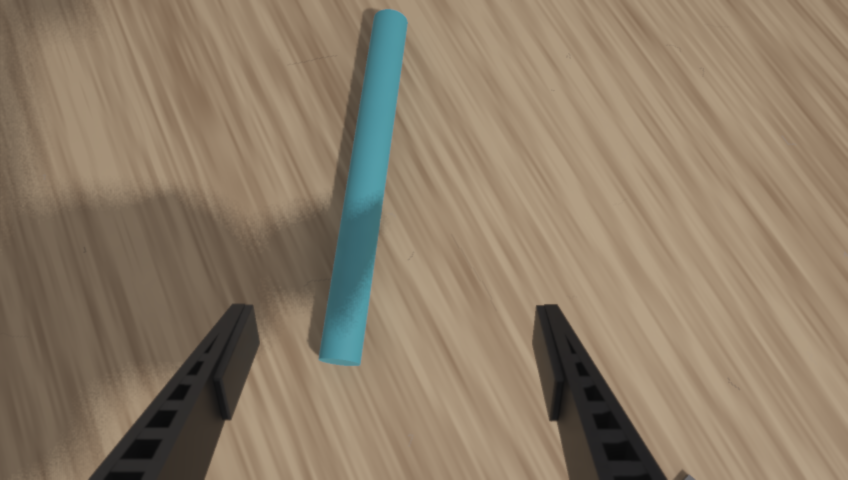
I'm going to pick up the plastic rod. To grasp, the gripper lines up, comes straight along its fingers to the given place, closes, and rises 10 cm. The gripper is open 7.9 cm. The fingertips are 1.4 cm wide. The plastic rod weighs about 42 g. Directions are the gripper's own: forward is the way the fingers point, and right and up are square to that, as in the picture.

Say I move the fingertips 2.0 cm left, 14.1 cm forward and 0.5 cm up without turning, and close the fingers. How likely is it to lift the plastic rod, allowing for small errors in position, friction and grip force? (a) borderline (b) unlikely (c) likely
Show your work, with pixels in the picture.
Open fingertips: (285, 135) and (449, 134)
Their height above the table: 1.3 cm
Way in: clear.
The fingers overlap it by 1.6 cm from their tips.
Width at the pads: 1.7 cm
Once gripped, the pads press on it about 5° from head-on.
Weight: about 42 g
Center of mass: (367, 173)
The pads can hold that.
Answer: c

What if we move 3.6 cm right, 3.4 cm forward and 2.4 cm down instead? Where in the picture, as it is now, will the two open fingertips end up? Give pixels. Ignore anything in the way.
(391, 319) and (614, 319)

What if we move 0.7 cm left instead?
(233, 323) and (509, 324)

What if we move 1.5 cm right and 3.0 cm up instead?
(298, 233) and (600, 233)

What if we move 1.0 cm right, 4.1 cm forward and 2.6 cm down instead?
(320, 311) and (537, 311)

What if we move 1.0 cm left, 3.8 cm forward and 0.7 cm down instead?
(258, 271) and (487, 272)

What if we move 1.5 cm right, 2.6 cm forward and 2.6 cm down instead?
(329, 336) and (559, 337)

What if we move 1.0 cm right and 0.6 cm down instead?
(294, 340) and (566, 341)

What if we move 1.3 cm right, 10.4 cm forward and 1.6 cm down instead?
(349, 209) and (526, 209)
